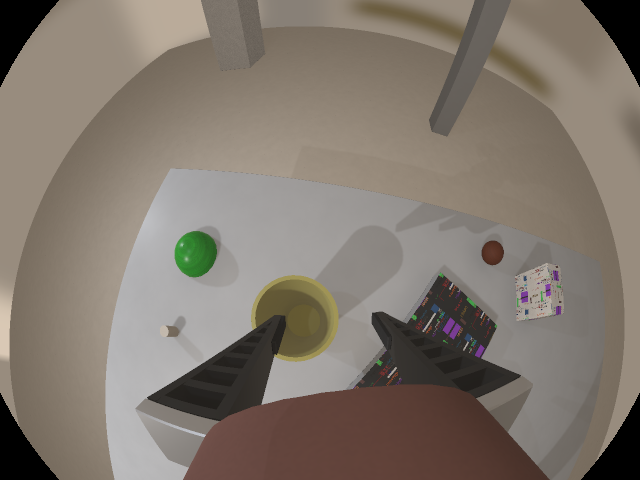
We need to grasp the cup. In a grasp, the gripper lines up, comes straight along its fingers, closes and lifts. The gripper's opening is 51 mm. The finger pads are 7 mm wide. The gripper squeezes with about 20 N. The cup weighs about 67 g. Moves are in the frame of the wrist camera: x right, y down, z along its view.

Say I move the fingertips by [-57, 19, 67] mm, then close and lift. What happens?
It's held firmly, and lifts cleanly.

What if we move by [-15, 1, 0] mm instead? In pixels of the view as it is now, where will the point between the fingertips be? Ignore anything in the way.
[302, 322]

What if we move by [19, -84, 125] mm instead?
[341, 207]
